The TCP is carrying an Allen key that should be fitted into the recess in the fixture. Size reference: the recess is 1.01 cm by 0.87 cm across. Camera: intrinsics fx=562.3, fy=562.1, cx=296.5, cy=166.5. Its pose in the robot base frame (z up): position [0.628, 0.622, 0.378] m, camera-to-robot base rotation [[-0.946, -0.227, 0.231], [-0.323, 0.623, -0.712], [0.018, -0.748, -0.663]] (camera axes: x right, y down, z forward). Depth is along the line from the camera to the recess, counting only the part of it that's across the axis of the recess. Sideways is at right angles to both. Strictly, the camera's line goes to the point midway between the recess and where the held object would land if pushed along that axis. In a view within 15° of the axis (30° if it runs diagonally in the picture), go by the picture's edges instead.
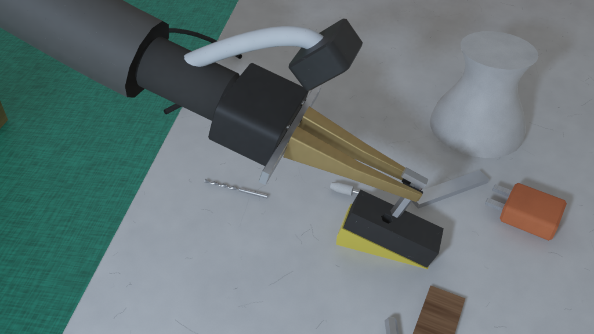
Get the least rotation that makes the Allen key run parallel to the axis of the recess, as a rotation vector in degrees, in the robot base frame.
[-5, 4, -1]
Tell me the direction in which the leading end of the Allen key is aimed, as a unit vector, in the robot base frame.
[0.34, 0.08, -0.94]
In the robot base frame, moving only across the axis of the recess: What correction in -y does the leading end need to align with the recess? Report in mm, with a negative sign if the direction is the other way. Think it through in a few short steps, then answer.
Move right ≈ -3.5 mm, along [-0.94, 0.21, -0.27]
Move away from the camera ≈ -0.9 mm, along [-0.20, -0.98, -0.06]
y: -3.5 × 0.21 + -0.9 × -0.98 = 0.1 mm
Answer: -0.1
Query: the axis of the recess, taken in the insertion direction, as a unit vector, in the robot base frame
[0.28, 0.00, -0.96]
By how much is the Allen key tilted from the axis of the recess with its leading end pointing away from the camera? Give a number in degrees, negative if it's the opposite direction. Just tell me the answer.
-5
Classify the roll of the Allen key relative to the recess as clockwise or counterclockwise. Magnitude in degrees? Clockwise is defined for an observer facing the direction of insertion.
Unclear from this view: somewhere between 9 deg clockwise and 21 deg counterclockwise. I'd look again from closer, or from another side.
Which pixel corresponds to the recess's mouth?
[386, 218]
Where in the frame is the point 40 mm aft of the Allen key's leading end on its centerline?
[419, 181]
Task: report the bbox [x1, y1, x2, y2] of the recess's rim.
[381, 213, 392, 223]
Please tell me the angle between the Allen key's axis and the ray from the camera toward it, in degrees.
52 deg
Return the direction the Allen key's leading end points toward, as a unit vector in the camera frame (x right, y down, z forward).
[-0.36, 0.68, 0.64]
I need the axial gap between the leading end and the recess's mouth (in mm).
8.9 mm
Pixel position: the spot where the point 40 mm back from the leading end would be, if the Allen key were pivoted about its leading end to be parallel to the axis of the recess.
[415, 183]
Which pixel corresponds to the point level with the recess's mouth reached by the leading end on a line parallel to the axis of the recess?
[390, 220]
